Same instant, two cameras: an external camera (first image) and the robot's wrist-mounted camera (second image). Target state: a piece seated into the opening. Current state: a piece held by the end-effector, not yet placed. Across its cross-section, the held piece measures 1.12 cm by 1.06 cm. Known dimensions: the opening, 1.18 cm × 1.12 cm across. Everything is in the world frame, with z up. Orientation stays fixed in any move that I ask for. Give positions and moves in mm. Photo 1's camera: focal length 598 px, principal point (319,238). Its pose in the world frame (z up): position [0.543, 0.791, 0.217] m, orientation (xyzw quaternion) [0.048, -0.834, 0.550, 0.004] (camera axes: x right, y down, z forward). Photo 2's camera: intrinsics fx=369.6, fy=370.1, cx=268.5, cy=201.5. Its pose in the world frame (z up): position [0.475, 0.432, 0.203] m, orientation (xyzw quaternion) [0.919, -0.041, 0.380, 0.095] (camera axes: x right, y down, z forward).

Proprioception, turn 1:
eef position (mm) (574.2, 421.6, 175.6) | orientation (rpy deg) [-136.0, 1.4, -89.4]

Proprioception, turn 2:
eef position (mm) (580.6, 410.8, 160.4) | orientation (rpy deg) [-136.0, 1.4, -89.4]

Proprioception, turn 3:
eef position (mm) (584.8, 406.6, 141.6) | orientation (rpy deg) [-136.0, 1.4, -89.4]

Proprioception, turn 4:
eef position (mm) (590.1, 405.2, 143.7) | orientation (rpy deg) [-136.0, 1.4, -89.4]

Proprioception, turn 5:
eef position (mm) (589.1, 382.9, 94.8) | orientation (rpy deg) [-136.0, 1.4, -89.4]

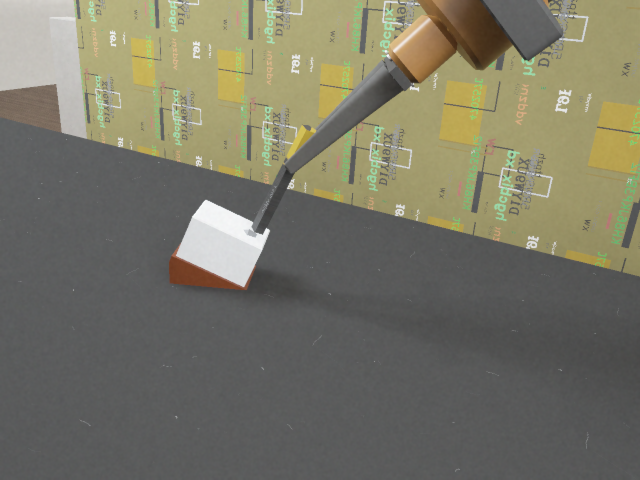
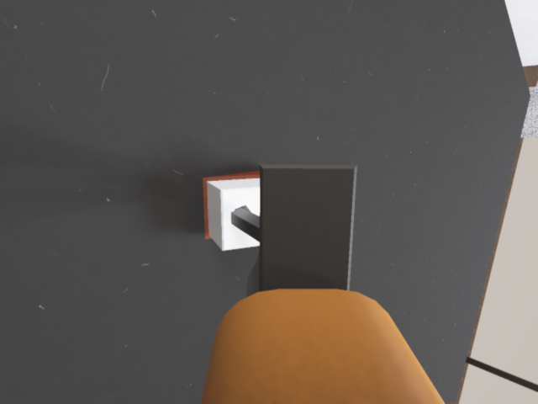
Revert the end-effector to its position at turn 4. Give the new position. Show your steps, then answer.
Now at (589.1, 382.9, 94.8)
Move by (1.0, 22.3, 48.9)
x: 589.1 + 1.0 = 590.1
y: 382.9 + 22.3 = 405.2
z: 94.8 + 48.9 = 143.7
So: (590.1, 405.2, 143.7)
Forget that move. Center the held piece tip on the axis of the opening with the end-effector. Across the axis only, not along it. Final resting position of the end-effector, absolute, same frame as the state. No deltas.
(593.0, 383.1, 96.4)
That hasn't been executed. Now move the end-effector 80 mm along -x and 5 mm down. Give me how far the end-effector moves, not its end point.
(-80.0, 0.0, -5.0)
